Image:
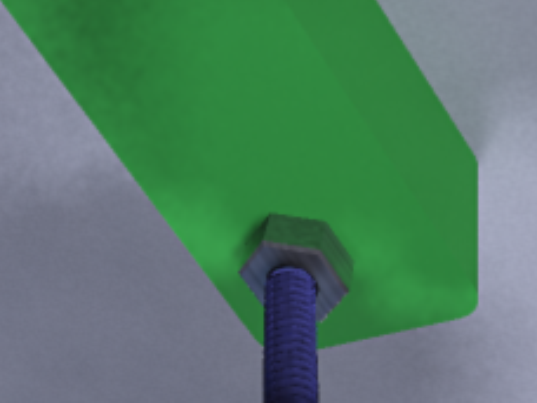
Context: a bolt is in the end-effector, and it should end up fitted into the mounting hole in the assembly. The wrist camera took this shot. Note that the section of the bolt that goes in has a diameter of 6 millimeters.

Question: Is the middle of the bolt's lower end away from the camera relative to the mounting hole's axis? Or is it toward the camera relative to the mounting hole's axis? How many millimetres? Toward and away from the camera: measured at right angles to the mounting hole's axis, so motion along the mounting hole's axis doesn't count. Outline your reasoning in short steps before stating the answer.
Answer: Tip at [289, 284], mounting hole at [292, 284]
Gap along the axis ≈ 1.6 mm
Pushed straight in, it lands at [292, 273]
Its miss has a component of 10.7 px toward the camera
Scale that way ≈ 5.91 px/mm
Offset = 10.7 / 5.91 = 1.8 mm
=> Toward, 1.8 mm

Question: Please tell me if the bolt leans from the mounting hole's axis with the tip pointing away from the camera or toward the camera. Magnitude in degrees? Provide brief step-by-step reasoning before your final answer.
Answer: If it were straight, the bolt would be seen about 51° from end-on
It's seen about 50° from end-on
Its back end leans 51 - 50 = 1° toward the camera, so its tip points away from the camera
=> Away, 1 deg

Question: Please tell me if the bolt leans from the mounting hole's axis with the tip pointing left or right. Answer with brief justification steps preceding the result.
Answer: Tip at [289, 284]
10 mm back along its center line: [290, 365]
If it were straight, that would be at [271, 363]
The difference has a component of 18.7 px right
At about 9.61 px/mm, that's 18.7 / 9.61 = 1.9 mm
Its back end leans asin(1.9 / 10) = 11° that way, so its tip points left
=> Left

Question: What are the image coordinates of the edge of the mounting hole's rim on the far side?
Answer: [288, 302]

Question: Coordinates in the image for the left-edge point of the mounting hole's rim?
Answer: [266, 276]

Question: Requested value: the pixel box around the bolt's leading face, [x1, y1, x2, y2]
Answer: [264, 266, 314, 302]

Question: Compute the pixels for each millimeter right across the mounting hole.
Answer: 8.6

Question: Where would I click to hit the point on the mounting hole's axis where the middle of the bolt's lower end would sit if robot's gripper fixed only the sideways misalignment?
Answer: [289, 295]
